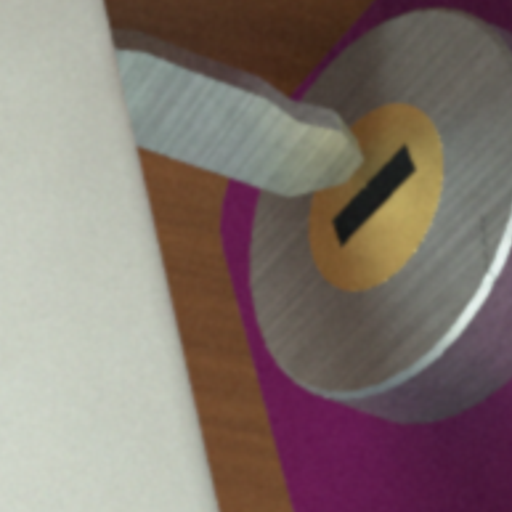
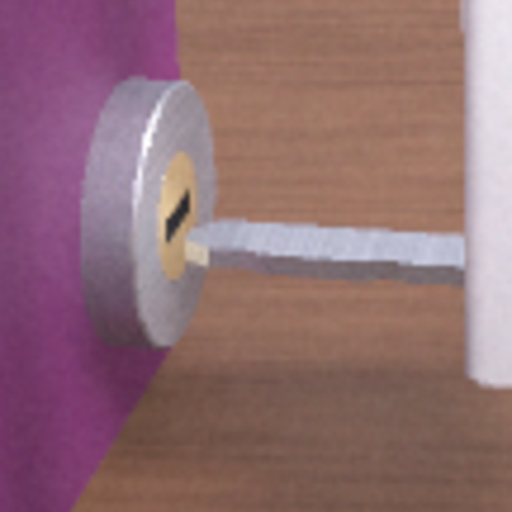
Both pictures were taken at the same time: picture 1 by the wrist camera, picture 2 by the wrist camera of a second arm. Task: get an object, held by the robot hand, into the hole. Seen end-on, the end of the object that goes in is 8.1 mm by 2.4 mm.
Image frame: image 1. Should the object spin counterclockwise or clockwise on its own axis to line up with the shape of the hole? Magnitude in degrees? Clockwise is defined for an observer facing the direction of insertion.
0.0°
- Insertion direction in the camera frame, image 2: [-0.95, -0.08, 0.29]
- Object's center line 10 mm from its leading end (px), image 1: [232, 119]

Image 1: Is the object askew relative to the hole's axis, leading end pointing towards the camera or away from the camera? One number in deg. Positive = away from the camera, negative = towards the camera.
-3.1
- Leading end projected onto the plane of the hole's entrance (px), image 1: [360, 164]
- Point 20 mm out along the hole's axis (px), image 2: [356, 230]
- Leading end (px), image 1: [350, 160]
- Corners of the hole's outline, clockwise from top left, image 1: [405, 142], [417, 170], [341, 248], [331, 220]
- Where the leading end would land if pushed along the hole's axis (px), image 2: [179, 243]
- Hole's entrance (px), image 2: [177, 216]
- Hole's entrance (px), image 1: [373, 196]
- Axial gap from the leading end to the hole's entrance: 0.09 cm
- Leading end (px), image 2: [187, 244]
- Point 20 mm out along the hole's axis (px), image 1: [138, 101]

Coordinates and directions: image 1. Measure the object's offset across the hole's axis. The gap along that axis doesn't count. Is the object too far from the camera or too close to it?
Too far from the camera, by 2.9 mm.

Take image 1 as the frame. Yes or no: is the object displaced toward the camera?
No
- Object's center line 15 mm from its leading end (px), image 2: [322, 253]

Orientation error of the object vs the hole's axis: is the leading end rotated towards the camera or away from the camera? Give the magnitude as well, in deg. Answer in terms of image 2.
4.1° towards
